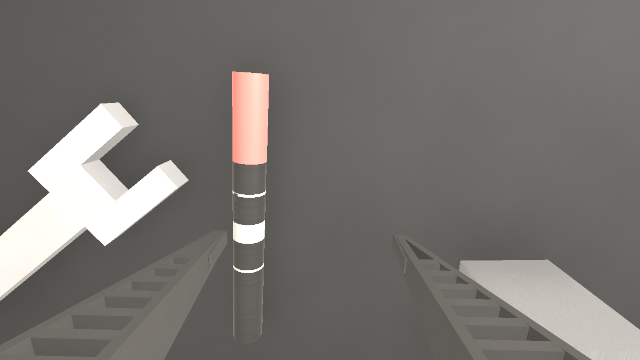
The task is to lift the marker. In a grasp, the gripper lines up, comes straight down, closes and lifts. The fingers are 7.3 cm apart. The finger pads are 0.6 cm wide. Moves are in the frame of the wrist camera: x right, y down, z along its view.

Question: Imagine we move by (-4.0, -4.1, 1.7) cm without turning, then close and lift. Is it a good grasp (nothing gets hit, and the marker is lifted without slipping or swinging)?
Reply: Yes

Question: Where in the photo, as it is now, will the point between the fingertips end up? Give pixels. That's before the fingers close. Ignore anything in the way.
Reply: (229, 149)

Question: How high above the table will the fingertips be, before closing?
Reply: 0.3 cm

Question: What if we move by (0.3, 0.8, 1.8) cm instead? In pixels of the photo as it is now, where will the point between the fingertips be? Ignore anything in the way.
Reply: (317, 247)
